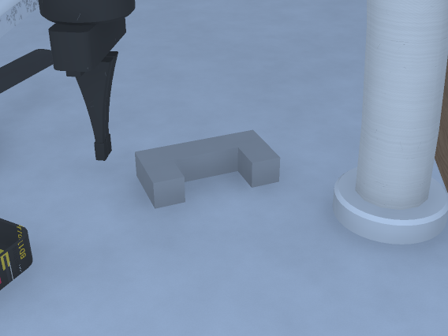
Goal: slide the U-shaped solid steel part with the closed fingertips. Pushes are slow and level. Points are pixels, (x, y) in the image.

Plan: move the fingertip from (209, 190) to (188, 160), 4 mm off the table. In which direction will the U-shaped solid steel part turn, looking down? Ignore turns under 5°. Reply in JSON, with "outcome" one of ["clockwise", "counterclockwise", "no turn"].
{"outcome": "clockwise"}
